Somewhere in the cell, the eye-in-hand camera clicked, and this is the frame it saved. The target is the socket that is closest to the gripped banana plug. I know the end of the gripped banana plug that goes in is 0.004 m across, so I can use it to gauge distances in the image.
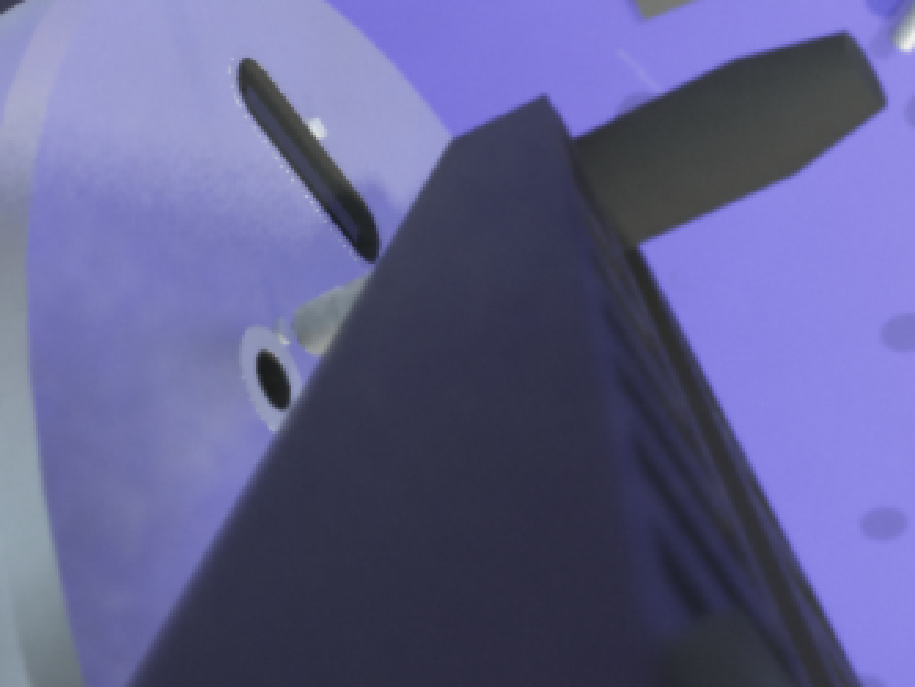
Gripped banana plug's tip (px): (305, 332)
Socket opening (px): (273, 380)
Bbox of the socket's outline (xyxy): [255, 349, 291, 411]
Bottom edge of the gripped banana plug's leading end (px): (312, 350)
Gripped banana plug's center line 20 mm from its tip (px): (522, 230)
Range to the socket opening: 11.2 cm
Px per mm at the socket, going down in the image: 14.2
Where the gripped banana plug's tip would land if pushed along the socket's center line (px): (280, 344)
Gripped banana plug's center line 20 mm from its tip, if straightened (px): (536, 226)
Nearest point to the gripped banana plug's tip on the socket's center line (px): (298, 368)
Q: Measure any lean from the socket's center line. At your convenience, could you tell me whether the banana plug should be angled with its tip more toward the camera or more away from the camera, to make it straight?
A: Toward
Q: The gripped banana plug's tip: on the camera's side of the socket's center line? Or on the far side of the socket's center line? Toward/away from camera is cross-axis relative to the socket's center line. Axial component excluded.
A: Far side
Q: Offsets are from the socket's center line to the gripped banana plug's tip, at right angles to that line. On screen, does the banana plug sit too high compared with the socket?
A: Yes
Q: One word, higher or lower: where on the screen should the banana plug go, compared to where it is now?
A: lower
